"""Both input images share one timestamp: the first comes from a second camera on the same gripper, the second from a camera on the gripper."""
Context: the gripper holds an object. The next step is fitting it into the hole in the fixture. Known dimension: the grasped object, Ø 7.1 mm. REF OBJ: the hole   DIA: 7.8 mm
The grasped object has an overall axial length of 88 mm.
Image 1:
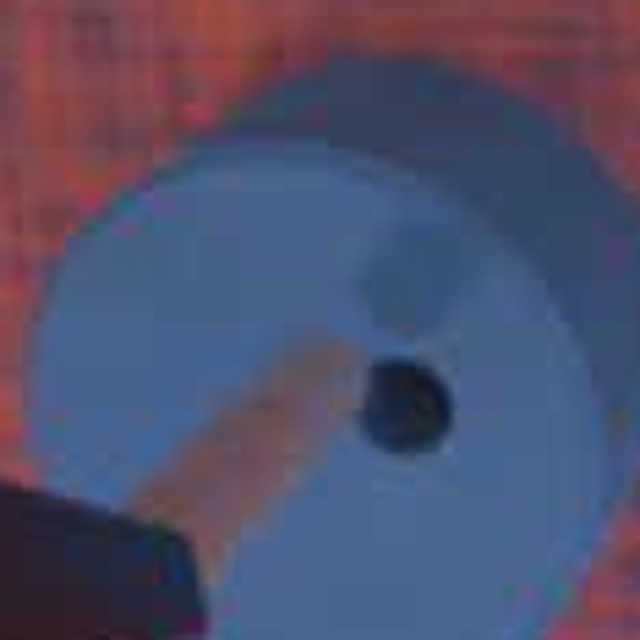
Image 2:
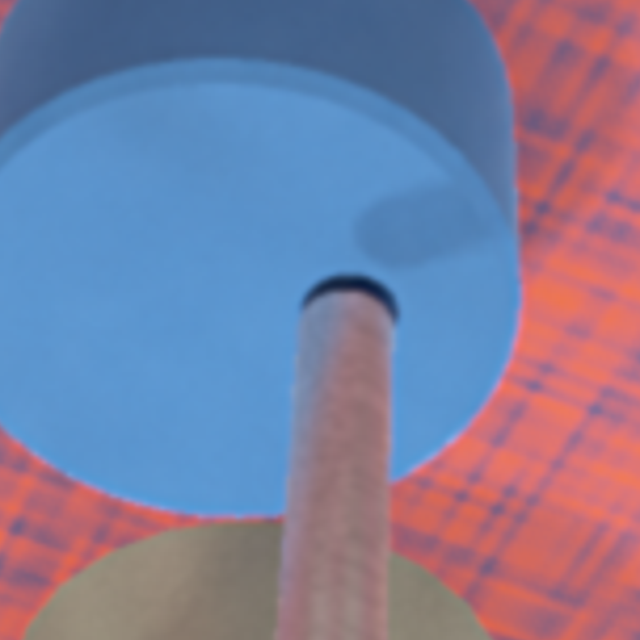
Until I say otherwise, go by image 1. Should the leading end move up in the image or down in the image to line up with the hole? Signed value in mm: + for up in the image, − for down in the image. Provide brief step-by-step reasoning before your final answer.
Leading end at (322, 373), hole at (401, 407)
Gap along the axis ≈ 8.7 mm
Pushed straight in, it lands at (363, 330)
Its miss has a component of 69.8 px up in the image
Scale that way ≈ 12.83 px/mm
Offset = 69.8 / 12.83 = 5.4 mm
So: -5.4

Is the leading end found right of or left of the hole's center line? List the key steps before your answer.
Leading end at (322, 373), hole at (401, 407)
Gap along the axis ≈ 8.7 mm
Pushed straight in, it lands at (363, 330)
Its miss has a component of 44.0 px left
Scale that way ≈ 13.4 px/mm
Offset = 44.0 / 13.4 = 3.3 mm
So: Left
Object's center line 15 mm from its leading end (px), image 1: (245, 457)
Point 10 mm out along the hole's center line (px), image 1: (357, 460)
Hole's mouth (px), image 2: (349, 312)
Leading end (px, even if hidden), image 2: (345, 323)
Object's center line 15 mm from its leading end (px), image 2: (339, 467)
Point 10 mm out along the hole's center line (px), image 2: (346, 400)
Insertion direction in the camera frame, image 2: [0.00, -0.44, 0.90]
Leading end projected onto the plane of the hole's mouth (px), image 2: (349, 248)

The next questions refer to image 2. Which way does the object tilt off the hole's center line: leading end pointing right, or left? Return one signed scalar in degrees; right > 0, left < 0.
0

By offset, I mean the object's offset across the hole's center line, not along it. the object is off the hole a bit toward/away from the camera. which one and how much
toward, 6.3 mm
